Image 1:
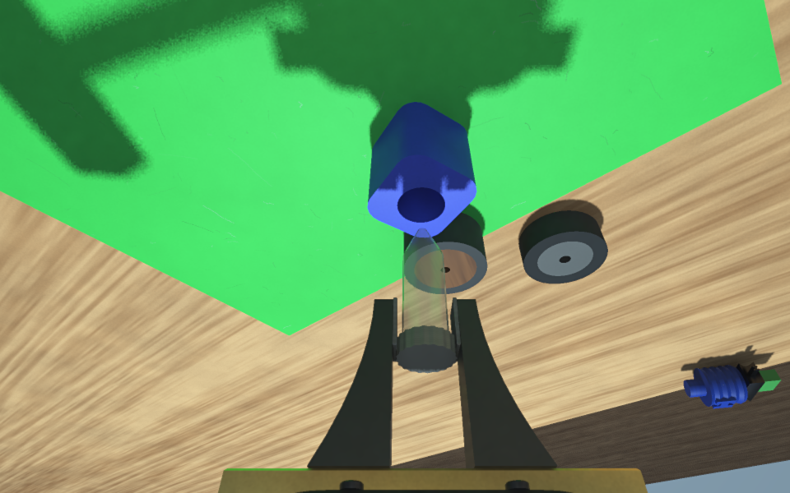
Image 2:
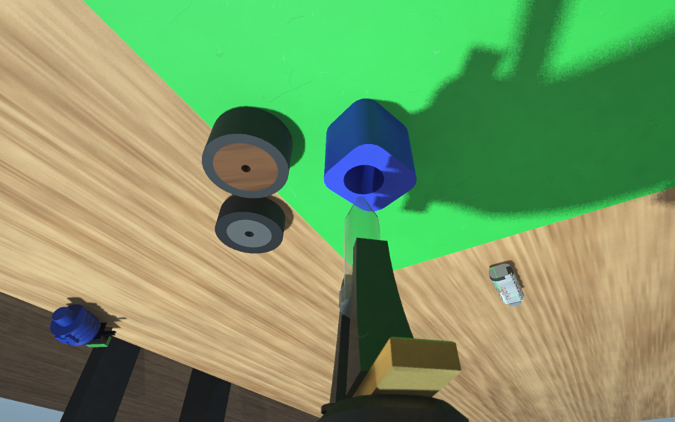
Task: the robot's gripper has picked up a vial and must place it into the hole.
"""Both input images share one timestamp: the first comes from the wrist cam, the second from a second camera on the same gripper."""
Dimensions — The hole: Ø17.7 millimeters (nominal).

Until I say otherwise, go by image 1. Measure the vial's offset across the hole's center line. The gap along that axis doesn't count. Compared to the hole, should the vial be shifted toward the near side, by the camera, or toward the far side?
Toward the near side, 1.6 mm.
